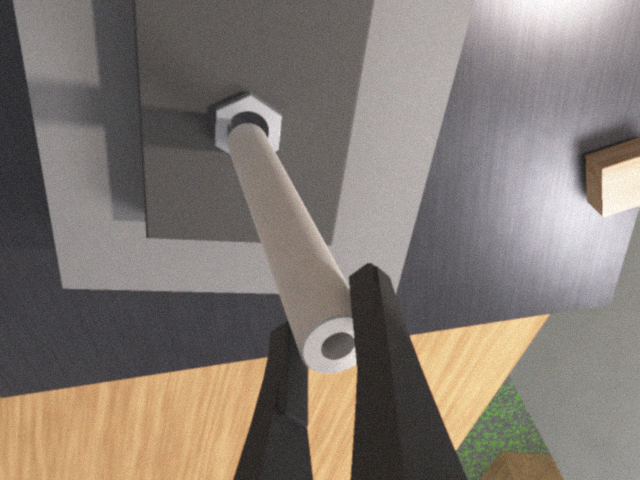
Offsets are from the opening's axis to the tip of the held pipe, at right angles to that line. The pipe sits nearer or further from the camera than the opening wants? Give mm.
Further, 3 mm.
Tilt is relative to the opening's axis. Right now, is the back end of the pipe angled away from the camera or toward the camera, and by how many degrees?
Toward the camera, 4 degrees
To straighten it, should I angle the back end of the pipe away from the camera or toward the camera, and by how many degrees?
Away from the camera, 4 degrees
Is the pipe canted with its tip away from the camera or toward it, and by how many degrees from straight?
Tip away from the camera, 4°
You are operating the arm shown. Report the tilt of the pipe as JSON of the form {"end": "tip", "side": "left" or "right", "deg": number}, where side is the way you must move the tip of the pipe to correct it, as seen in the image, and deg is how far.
{"end": "tip", "side": "right", "deg": 8}
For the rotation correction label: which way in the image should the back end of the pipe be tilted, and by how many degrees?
Left, 8°
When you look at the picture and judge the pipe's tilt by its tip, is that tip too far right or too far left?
The tip is too far left.
